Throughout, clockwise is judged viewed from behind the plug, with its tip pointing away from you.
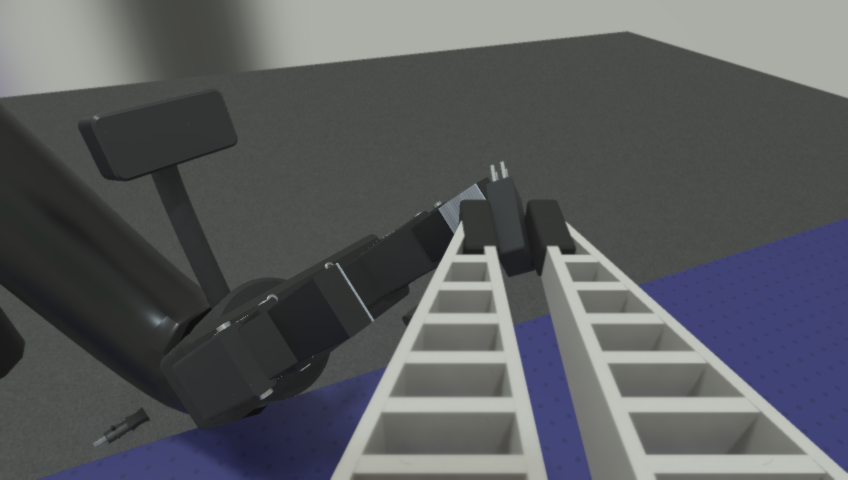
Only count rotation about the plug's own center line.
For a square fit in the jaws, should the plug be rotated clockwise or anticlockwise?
Clockwise
